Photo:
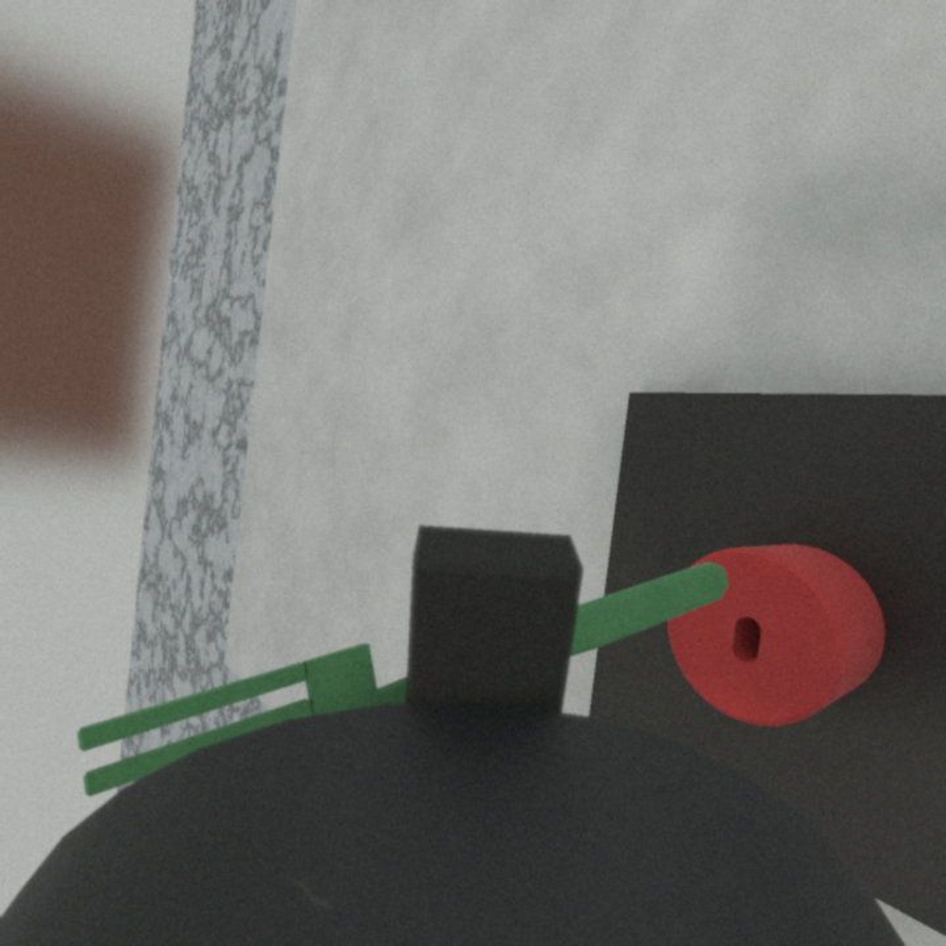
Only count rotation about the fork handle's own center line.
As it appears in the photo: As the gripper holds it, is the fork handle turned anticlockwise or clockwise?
Anticlockwise
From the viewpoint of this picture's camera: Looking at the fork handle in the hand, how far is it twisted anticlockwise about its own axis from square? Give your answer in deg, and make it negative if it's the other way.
+27
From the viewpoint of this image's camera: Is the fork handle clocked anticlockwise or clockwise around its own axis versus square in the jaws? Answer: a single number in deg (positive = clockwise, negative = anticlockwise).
-27
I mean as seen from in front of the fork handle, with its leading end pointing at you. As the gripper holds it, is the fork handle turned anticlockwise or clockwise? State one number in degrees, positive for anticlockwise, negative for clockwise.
-27
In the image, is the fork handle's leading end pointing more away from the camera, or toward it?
Away
